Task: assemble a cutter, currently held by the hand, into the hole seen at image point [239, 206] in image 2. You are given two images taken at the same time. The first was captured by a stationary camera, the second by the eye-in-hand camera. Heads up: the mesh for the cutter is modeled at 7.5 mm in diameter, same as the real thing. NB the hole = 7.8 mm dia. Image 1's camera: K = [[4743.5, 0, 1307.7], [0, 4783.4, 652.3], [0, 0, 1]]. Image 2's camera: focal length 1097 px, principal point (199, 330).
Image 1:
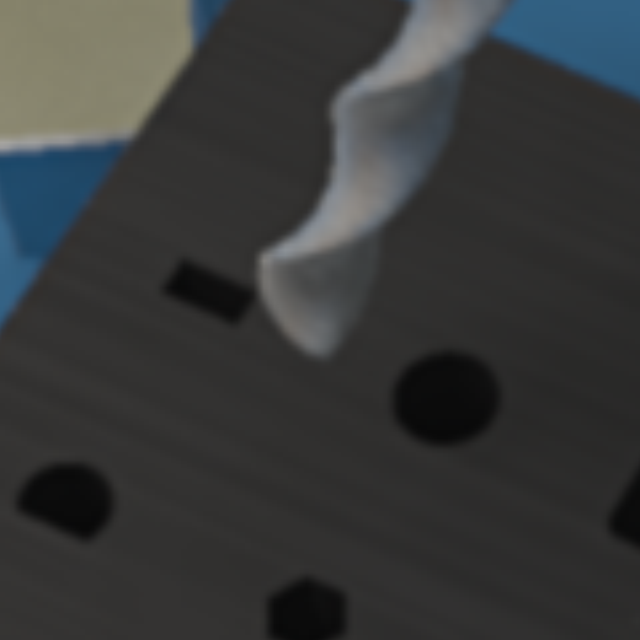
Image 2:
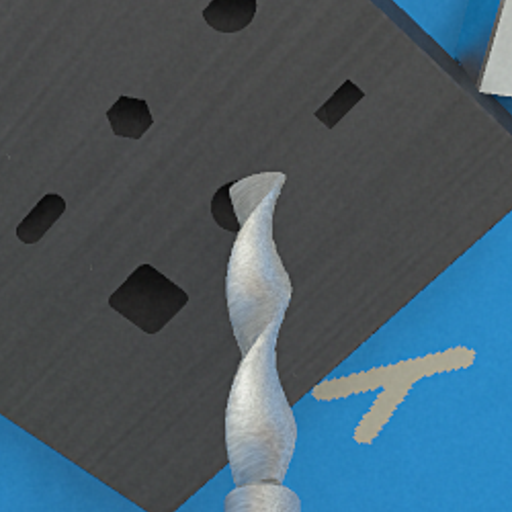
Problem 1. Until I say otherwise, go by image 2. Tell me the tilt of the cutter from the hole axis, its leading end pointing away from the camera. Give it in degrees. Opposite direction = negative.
-22.8
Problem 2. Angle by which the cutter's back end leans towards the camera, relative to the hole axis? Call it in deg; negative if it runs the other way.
-22.8
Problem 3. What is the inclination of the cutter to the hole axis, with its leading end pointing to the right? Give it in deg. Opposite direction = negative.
3.2
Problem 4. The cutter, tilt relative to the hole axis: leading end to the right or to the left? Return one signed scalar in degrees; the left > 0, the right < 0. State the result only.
-3.2
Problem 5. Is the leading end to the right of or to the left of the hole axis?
right
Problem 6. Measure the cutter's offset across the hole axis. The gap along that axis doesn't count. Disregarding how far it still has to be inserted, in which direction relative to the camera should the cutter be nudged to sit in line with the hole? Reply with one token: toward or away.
away
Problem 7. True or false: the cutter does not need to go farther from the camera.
False
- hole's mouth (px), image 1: (446, 398)
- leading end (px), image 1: (297, 314)
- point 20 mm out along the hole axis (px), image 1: (412, 247)
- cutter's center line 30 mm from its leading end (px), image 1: (422, 55)
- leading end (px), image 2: (257, 184)
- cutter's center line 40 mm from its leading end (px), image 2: (261, 471)
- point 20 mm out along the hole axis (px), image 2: (243, 275)
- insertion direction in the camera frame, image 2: [0.00, -0.51, 0.86]
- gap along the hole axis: 12.1 mm
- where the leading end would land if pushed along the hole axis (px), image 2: (253, 147)
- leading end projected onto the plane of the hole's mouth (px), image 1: (321, 403)
